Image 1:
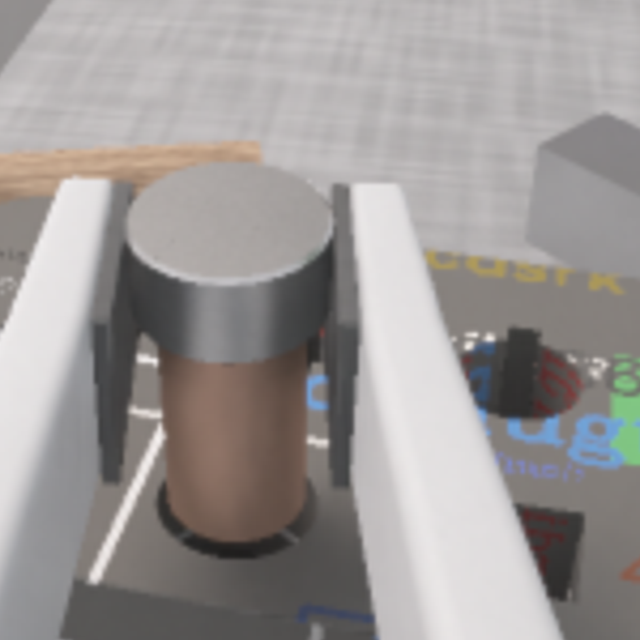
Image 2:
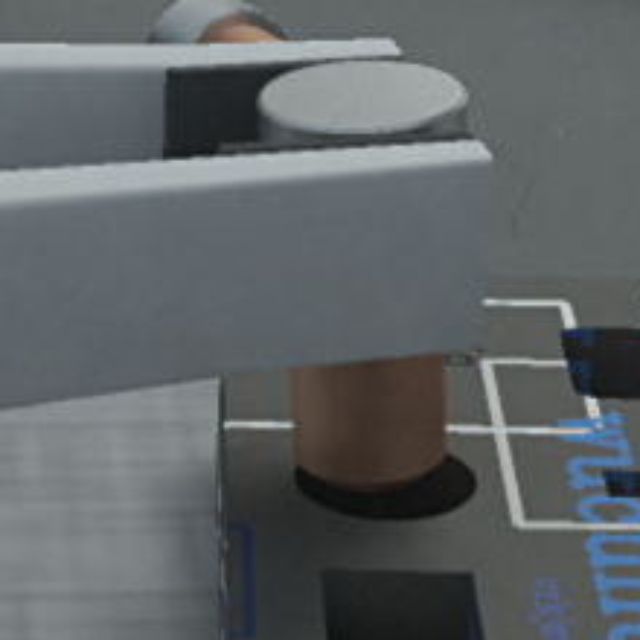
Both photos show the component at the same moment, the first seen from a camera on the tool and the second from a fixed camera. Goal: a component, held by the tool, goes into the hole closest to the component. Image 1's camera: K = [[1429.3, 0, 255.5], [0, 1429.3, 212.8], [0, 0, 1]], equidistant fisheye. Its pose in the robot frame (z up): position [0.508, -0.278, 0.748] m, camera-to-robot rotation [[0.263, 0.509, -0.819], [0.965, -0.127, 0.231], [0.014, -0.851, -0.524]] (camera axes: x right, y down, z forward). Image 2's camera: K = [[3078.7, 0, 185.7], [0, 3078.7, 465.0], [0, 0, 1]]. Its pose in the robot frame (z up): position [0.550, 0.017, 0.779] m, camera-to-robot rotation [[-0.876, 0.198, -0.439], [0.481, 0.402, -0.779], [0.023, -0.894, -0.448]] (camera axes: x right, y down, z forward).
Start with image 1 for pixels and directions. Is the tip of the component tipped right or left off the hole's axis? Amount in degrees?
Right, 1.5 deg
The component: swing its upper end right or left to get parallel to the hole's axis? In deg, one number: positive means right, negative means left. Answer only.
1.5
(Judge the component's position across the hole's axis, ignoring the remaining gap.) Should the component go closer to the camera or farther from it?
Farther
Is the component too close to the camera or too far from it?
Too close
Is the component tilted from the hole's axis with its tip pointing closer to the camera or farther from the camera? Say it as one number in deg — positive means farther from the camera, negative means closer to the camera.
3.6
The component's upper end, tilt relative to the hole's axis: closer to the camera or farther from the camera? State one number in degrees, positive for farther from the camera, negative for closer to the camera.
-3.6
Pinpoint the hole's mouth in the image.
x=237, y=502
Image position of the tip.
x=237, y=501
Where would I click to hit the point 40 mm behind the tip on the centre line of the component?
x=229, y=247
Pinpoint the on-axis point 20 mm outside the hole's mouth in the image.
x=238, y=380
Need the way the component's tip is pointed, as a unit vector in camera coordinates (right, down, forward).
[0.01, 0.82, 0.58]
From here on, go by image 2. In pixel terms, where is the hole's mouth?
x=385, y=478
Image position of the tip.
x=369, y=465
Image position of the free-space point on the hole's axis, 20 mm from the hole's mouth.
x=394, y=317
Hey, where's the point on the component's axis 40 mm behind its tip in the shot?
x=362, y=130
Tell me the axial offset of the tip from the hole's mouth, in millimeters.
2 mm
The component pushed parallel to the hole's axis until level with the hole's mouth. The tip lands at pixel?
x=368, y=480
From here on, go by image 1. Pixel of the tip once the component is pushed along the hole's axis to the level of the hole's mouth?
x=237, y=512
